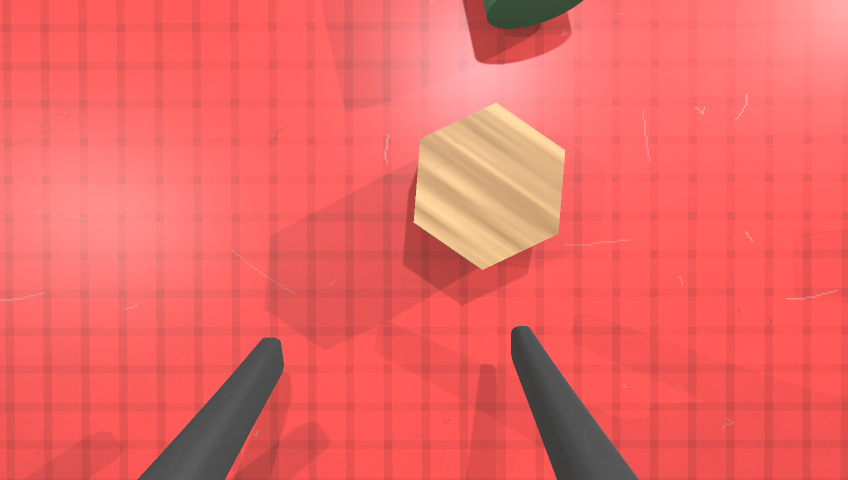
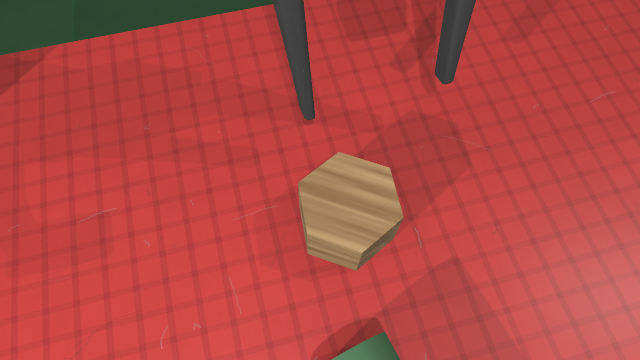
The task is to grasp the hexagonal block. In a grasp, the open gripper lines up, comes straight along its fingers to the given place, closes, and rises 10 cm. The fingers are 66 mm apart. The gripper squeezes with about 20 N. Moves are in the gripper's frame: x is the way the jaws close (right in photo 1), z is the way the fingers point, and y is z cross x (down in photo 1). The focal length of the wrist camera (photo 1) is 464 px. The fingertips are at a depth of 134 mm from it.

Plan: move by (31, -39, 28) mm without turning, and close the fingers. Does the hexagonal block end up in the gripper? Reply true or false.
true

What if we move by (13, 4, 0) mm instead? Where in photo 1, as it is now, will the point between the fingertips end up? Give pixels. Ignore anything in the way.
(442, 358)

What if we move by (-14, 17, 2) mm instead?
(353, 398)

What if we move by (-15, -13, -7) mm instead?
(337, 320)
